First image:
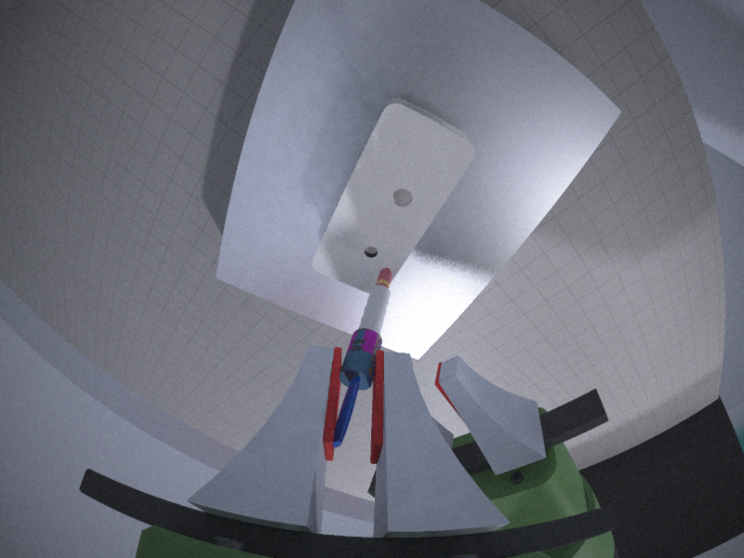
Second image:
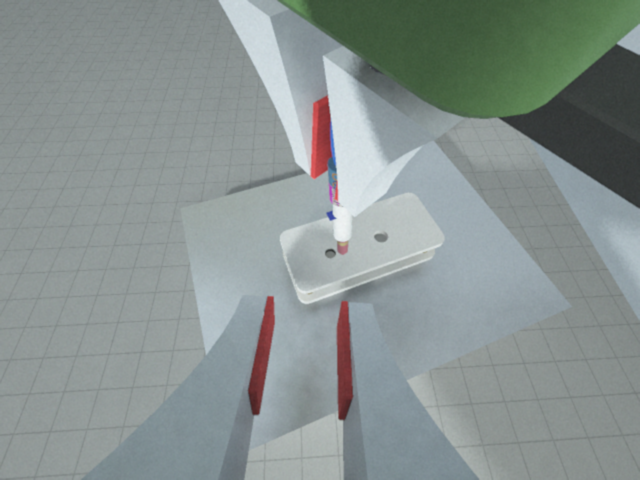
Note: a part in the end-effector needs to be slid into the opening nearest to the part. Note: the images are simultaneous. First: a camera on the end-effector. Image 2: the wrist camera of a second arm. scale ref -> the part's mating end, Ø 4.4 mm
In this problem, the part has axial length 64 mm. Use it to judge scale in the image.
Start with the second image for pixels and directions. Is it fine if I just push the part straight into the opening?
No. Tilt the part's rear end 4° right and 4° to the near side, pivoting on its tip. Shift the part 5 mm left and 4 mm to the far side. Then guide it straight in.
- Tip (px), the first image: (387, 269)
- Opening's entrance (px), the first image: (370, 252)
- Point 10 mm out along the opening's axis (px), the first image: (367, 268)
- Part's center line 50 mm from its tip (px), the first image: (351, 393)
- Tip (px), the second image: (342, 252)
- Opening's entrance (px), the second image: (330, 253)
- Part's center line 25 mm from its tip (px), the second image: (342, 212)
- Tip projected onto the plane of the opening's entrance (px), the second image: (341, 263)
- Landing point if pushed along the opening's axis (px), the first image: (388, 254)
